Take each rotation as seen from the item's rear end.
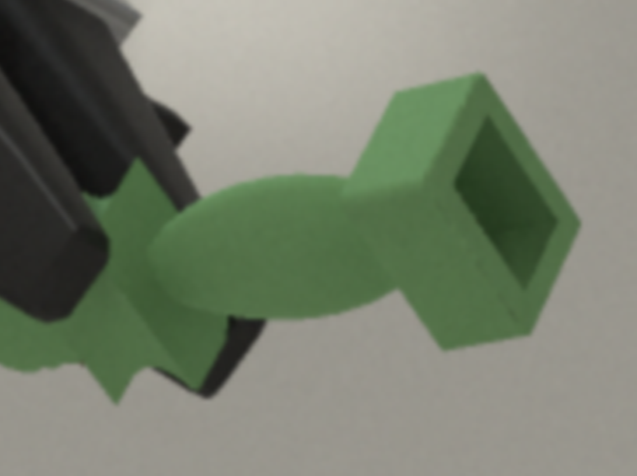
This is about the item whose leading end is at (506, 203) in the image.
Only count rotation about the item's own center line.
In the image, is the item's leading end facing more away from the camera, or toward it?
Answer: toward
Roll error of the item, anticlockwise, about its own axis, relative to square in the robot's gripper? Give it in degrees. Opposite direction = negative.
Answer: +27
